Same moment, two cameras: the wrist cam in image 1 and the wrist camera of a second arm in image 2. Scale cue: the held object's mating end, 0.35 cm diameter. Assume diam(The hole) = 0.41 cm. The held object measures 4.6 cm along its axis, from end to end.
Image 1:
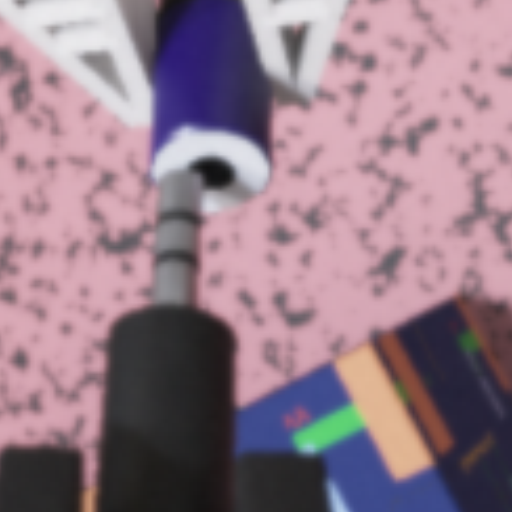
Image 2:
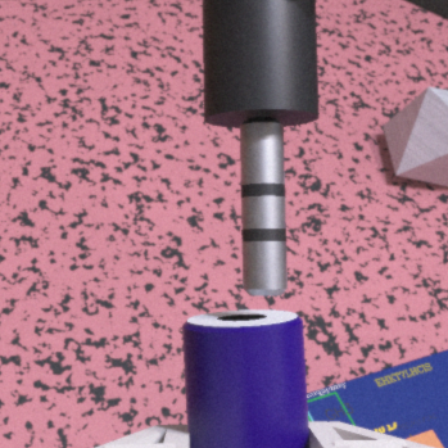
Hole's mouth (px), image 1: (210, 172)
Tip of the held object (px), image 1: (180, 177)
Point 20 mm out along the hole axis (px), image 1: (207, 392)
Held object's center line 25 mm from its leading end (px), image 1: (164, 486)
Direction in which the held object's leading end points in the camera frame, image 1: [0.06, -0.78, 0.62]
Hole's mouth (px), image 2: (242, 318)
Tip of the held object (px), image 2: (265, 295)
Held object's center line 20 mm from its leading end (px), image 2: (259, 46)
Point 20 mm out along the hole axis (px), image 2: (228, 71)
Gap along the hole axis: 2 mm
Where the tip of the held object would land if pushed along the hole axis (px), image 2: (266, 320)
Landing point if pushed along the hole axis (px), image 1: (181, 158)
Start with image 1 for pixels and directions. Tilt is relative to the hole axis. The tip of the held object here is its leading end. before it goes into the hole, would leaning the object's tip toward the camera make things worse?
yes
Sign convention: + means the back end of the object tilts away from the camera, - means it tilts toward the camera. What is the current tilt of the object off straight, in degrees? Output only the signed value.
+5
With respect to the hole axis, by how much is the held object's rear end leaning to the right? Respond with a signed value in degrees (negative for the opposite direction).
-1
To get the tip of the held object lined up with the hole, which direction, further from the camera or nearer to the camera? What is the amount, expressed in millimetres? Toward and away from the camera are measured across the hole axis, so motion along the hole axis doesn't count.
Further, 2 mm
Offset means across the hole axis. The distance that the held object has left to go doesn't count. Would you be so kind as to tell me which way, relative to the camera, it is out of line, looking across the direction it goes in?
Toward the camera
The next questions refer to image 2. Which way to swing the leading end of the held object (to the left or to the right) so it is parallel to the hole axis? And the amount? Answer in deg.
Right, 2°
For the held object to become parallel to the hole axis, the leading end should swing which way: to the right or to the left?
Right
